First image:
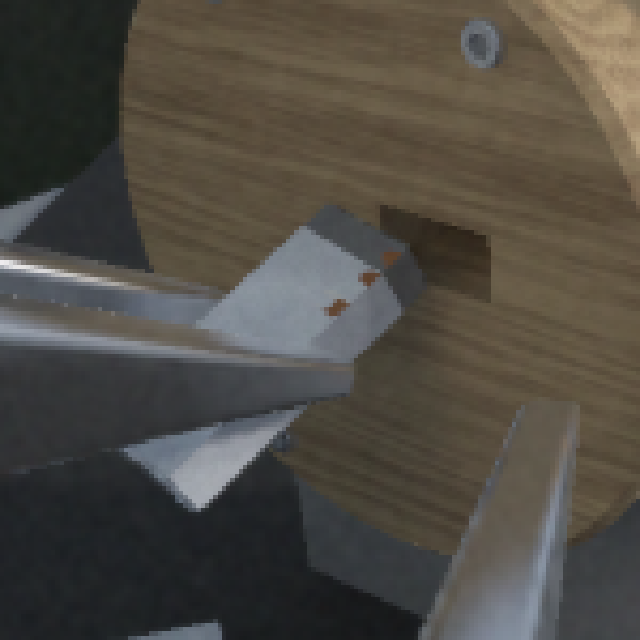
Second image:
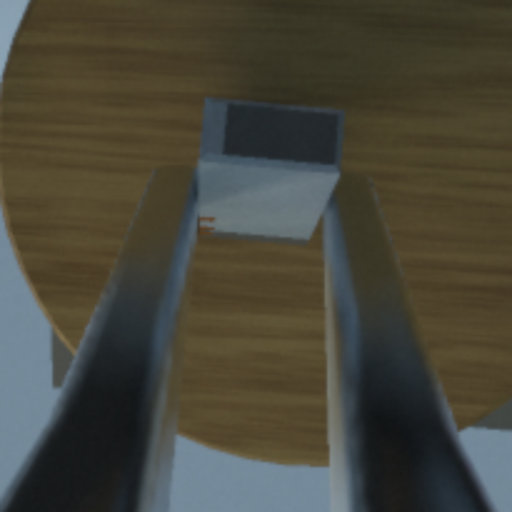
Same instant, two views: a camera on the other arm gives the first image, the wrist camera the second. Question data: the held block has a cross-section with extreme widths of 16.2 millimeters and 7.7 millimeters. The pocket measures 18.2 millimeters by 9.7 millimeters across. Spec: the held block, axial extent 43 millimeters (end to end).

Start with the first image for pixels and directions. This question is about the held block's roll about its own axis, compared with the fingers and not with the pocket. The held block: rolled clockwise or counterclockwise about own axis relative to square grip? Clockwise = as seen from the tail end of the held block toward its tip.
clockwise

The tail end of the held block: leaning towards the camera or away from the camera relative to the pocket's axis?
away

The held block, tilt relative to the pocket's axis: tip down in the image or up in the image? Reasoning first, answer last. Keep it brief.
Tip at [381, 241]
30 mm back along its center line: [217, 396]
If it were straight, that would be at [217, 332]
The difference has a component of 56.9 px down in the image
At about 8.43 px/mm, that's 56.9 / 8.43 = 6.7 mm
Its tail end leans asin(6.7 / 30) = 13° that way, so its tip points up in the image
Answer: up

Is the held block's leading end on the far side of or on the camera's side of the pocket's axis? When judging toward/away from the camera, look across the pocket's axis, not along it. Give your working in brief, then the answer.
The first image: tip at [381, 241], pocket at [434, 252]
The second image: tip at [254, 217], pocket at [216, 205]
Let g be the gap along the axis, d the offset away from the first image's camera, and s the offset downward in the first image
s ≈ -4.6 mm
In the first image it looks 5.3 mm out along the axis: 0.72 g + 0.7 d + 0.01 s = 5.3
In the second image it looks -3.0 mm out along the axis: 0.29 g - 0.95 d - 0.14 s = -3.0
Solving: g = 2.8 mm, d = 4.7 mm
Answer: far side

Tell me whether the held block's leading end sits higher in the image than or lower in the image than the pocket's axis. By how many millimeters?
4.6 mm higher

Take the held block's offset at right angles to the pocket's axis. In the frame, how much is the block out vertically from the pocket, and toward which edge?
4.6 mm, toward the top edge
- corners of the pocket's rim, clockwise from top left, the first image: [378, 202], [489, 236], [491, 303], [384, 268]
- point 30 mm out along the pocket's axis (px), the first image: [277, 345]
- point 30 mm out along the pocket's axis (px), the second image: [166, 249]
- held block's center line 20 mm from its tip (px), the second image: [261, 184]
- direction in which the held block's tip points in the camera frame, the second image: [-0.04, 0.19, 0.98]
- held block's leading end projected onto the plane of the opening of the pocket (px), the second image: [258, 213]
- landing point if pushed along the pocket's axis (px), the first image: [395, 234]
